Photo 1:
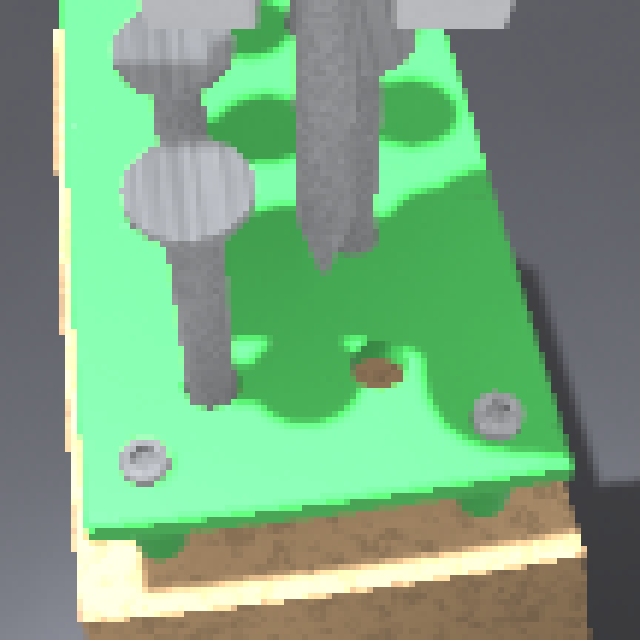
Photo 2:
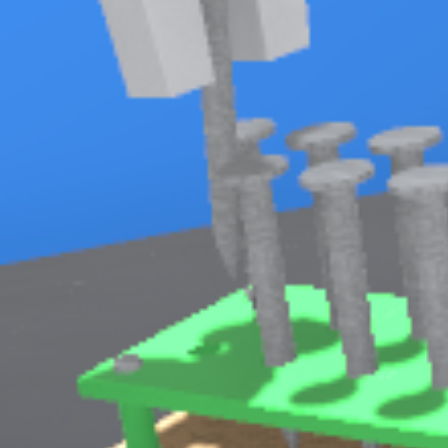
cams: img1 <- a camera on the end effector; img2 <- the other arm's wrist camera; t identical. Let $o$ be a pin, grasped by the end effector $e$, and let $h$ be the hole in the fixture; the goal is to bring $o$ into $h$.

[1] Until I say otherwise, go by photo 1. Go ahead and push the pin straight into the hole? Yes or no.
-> No. Tilt the pin's back end 7° toward the viewer, pivoting on its tip. Move the pin 5 mm to the right and 3 mm toward the viewer. Then push it straight in.
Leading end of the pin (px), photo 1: (323, 271)
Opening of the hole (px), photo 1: (379, 364)
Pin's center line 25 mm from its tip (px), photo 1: (324, 34)
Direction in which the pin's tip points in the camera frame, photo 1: [0.00, 0.78, 0.63]
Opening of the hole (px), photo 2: (204, 350)
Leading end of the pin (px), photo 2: (233, 277)
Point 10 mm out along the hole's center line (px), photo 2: (193, 282)
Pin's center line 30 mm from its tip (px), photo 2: (214, 63)
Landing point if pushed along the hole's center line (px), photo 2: (243, 342)
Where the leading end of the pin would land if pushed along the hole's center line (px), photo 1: (323, 334)
